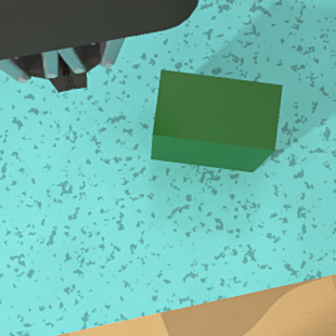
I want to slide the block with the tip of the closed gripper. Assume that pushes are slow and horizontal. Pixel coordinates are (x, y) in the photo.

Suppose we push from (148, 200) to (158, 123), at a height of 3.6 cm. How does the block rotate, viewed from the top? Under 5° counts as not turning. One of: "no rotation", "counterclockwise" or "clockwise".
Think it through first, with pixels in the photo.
In the photo, it goes mostly up.
The center of mass is at (210, 125).
The push's line passes left of the center of mass.
Pushing up, left of the center of mass, turns it clockwise.
Answer: clockwise
